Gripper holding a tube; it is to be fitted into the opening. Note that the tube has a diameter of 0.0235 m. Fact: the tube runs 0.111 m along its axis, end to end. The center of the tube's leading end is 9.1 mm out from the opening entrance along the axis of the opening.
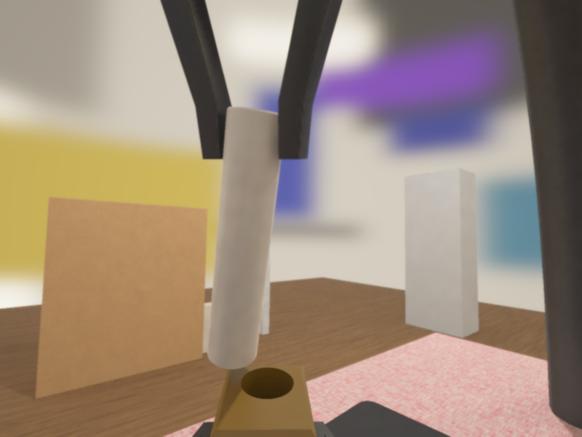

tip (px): (232, 351)
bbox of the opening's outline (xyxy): [240, 367, 293, 399]
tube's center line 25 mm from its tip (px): (237, 305)
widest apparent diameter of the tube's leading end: 49 px
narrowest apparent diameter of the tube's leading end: 33 px
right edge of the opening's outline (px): (293, 381)
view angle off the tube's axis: 52°
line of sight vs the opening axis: 58°
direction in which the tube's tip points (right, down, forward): [-0.13, 0.96, 0.23]
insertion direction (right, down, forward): [-0.04, 1.00, 0.06]
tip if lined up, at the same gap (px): (268, 362)
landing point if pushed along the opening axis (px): (231, 369)

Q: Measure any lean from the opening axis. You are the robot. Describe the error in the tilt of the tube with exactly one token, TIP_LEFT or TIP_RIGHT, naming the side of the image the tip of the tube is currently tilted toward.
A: TIP_LEFT

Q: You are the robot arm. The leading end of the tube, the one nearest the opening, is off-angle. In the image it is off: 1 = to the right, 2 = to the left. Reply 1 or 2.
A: 2

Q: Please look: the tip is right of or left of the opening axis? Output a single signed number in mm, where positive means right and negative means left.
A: -16.8

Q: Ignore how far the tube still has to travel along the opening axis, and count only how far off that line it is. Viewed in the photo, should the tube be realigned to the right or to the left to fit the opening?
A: Right

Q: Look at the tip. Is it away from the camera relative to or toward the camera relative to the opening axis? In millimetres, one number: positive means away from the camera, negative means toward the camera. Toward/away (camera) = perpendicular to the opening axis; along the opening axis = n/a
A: 10.7

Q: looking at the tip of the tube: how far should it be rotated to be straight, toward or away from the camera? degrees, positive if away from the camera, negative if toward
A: -11°
